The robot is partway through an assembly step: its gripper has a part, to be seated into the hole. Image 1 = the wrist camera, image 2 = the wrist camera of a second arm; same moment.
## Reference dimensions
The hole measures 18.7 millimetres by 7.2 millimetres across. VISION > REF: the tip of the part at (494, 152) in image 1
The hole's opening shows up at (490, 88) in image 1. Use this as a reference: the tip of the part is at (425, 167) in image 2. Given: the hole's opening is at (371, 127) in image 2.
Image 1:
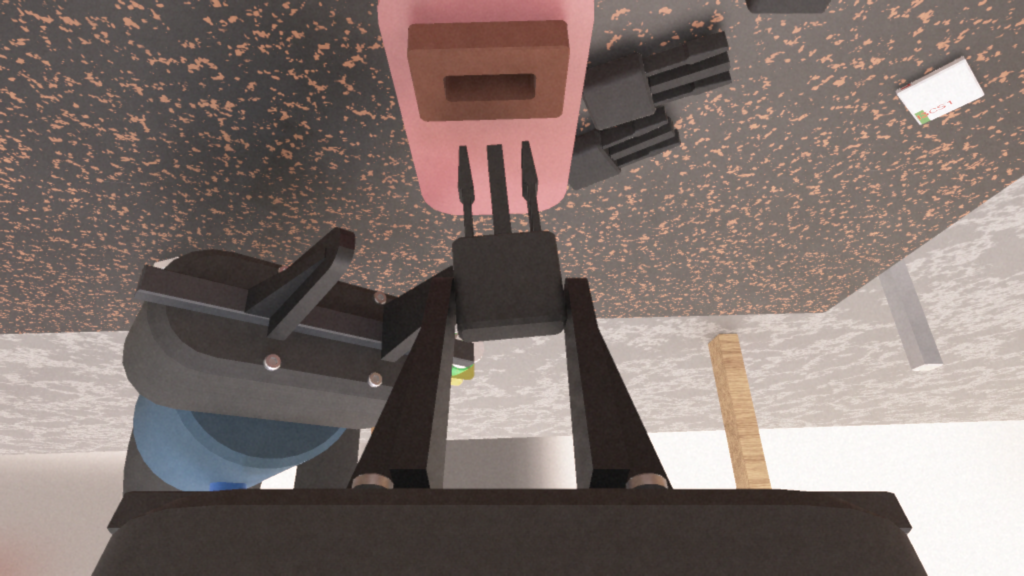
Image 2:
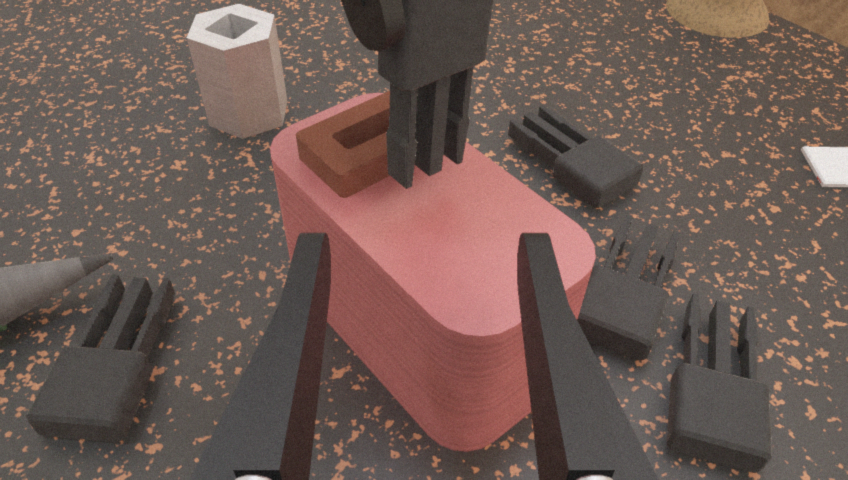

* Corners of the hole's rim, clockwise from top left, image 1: (442, 75), (536, 73), (535, 99), (446, 102)
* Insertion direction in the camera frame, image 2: [-0.02, 0.69, 0.72]

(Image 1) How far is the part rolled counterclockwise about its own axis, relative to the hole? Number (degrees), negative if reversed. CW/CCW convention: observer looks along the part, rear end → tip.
0.0

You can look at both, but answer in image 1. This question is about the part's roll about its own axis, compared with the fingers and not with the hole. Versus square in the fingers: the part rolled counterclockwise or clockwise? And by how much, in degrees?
0.0°
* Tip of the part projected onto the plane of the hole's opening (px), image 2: (425, 169)
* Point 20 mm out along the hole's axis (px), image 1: (492, 168)
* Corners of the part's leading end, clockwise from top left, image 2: (387, 173), (443, 147), (463, 162), (406, 189)

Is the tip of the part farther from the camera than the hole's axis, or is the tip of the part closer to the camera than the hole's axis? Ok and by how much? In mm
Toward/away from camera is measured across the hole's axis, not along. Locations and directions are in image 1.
Farther, 19.9 mm
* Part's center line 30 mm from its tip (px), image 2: (434, 43)
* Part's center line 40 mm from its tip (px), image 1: (510, 307)

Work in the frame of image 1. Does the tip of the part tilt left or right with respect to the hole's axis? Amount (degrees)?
Left, 3.2°

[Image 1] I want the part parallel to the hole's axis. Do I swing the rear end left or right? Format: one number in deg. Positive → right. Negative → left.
-3.2
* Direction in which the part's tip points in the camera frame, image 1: [-0.09, -0.90, 0.43]
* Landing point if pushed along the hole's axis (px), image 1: (494, 150)
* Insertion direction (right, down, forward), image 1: [-0.04, -0.91, 0.42]
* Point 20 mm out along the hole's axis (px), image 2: (367, 52)
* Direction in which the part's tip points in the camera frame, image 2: [-0.05, 0.72, 0.69]

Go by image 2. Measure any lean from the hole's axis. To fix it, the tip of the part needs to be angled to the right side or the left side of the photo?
It needs to be angled to the right side.

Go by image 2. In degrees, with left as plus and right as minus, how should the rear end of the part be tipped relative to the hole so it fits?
+2.2°

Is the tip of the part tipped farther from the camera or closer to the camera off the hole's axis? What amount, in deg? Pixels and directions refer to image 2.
Closer, 2.4°
